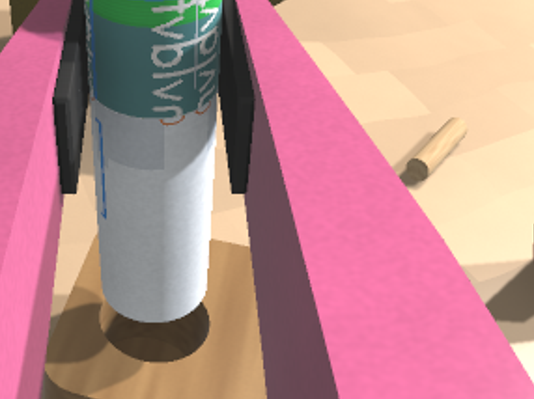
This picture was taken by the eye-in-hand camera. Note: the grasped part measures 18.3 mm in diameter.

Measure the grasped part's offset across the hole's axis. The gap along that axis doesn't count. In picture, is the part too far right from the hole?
No

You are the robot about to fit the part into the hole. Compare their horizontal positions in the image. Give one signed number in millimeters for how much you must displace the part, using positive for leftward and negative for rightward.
-1.2 mm

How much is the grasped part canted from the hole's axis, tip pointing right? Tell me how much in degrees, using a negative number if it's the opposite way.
6

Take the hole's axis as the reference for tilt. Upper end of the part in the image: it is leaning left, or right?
left
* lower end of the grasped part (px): (154,284)
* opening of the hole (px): (155,318)
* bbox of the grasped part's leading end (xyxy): [102, 248, 206, 324]
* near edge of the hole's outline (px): (147,361)
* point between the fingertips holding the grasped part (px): (153,25)
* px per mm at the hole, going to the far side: 4.1
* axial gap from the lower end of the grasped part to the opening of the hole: 0.0107 m
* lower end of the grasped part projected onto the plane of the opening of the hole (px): (147,320)
